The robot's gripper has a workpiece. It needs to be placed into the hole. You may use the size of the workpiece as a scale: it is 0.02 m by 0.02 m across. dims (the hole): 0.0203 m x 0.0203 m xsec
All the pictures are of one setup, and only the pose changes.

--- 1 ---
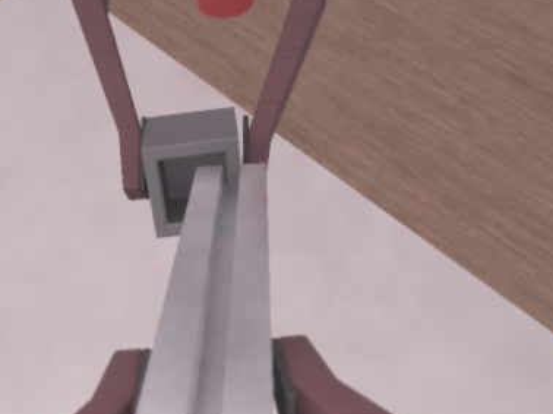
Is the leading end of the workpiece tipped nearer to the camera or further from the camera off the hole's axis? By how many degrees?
further, 3°
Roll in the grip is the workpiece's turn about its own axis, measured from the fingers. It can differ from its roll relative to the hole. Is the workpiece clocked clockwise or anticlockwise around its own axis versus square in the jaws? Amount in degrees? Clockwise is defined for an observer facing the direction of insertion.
0°
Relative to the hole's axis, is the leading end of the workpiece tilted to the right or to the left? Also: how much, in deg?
right, 4°
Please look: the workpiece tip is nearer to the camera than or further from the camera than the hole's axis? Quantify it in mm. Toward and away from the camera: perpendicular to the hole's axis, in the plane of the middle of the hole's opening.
0.0 mm

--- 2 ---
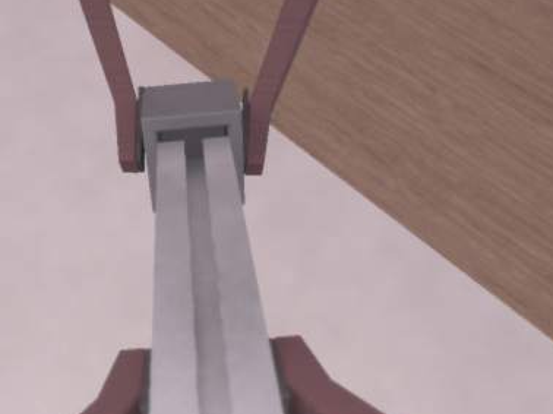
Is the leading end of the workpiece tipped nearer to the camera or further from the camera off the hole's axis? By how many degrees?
0°
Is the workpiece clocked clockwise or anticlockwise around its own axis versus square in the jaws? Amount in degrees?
0°
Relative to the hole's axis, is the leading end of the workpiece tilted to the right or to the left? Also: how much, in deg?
0°
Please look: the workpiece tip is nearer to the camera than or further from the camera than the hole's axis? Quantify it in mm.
0.0 mm

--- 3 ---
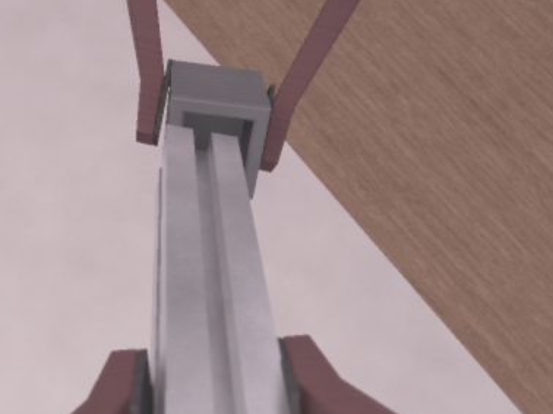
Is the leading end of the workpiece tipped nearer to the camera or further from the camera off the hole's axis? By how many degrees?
further, 2°
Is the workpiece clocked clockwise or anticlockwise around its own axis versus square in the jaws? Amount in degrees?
clockwise, 16°
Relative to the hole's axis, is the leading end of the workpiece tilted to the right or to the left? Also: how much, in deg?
left, 1°
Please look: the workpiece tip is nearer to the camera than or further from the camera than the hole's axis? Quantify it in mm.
nearer, 1.5 mm

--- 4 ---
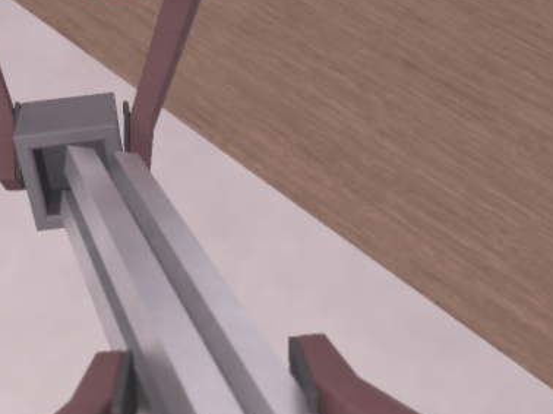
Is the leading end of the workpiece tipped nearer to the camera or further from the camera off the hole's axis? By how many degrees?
further, 2°
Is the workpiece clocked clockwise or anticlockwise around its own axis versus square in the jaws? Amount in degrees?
clockwise, 18°
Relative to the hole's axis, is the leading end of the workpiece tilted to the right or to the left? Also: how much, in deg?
left, 11°
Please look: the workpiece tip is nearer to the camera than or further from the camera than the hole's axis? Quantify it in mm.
nearer, 1.6 mm

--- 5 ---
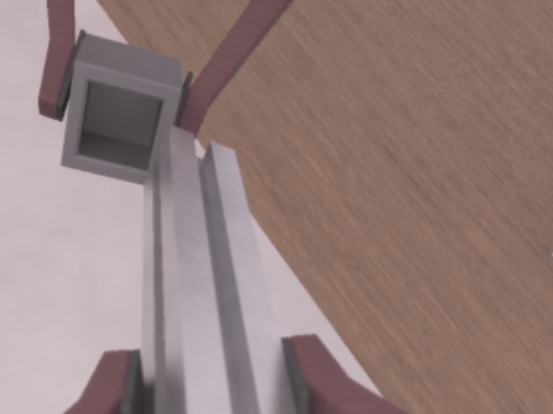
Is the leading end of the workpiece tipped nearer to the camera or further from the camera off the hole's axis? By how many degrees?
nearer, 1°
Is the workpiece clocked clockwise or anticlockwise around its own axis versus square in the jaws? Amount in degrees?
clockwise, 28°
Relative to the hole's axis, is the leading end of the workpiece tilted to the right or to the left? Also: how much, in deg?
left, 1°
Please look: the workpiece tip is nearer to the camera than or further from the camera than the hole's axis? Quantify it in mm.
further, 9.9 mm

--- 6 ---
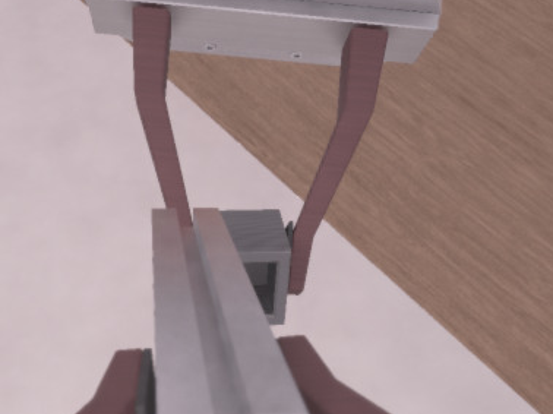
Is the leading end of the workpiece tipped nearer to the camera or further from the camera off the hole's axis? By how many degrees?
further, 13°
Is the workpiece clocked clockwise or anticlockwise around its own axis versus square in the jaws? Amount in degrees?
clockwise, 5°
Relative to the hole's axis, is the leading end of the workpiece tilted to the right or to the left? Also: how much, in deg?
left, 3°
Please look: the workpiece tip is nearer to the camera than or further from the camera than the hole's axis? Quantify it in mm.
nearer, 23.7 mm

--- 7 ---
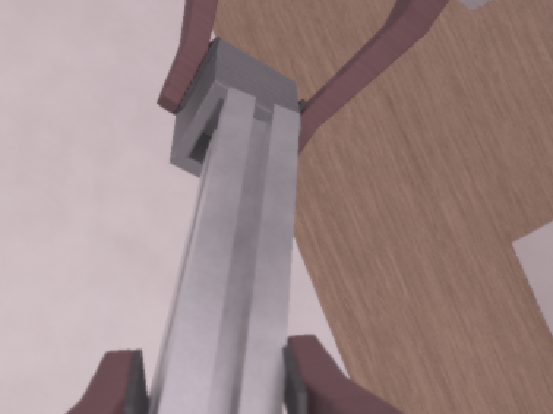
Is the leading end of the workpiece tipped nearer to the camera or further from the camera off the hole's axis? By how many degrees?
further, 1°
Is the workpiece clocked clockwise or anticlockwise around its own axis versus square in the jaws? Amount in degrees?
clockwise, 22°
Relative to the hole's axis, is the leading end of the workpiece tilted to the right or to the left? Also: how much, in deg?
right, 5°
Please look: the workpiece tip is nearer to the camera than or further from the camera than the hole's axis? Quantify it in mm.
nearer, 9.7 mm

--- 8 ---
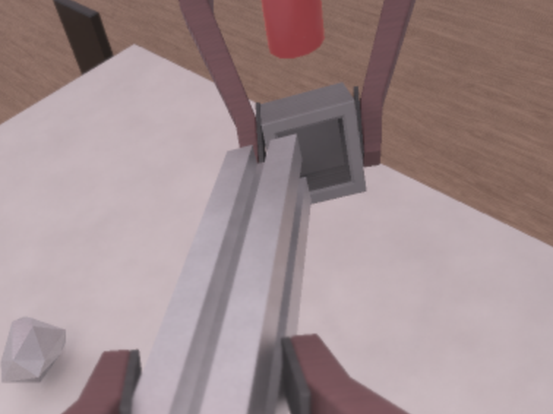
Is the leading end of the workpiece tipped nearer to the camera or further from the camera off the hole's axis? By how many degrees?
nearer, 4°
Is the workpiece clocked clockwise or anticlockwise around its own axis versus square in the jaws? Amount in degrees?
anticlockwise, 13°
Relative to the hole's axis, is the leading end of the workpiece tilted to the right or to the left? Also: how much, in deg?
right, 8°
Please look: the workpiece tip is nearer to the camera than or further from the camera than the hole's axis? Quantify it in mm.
nearer, 5.6 mm
